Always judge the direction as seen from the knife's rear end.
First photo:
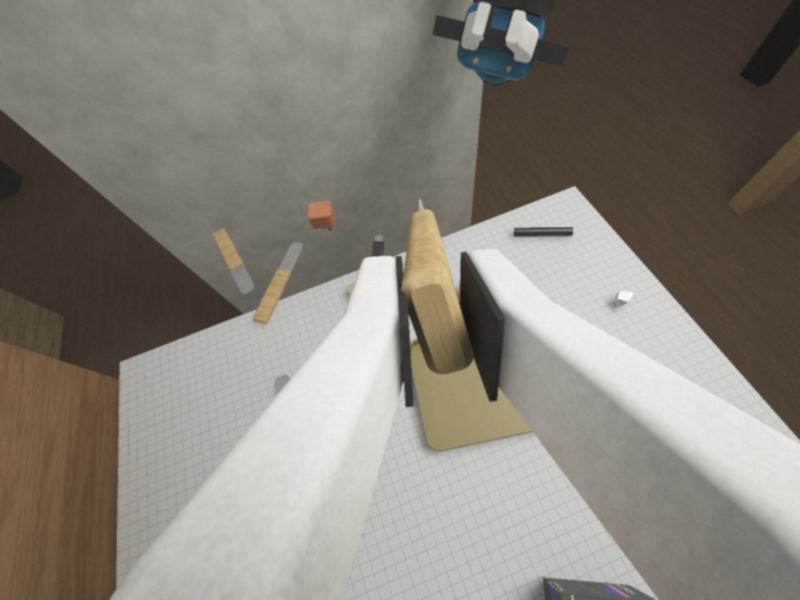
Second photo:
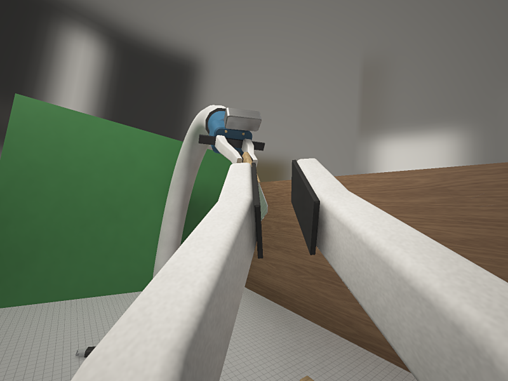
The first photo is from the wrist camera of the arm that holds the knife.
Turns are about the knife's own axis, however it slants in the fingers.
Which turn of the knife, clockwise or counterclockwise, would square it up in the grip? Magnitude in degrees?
clockwise, 15 degrees
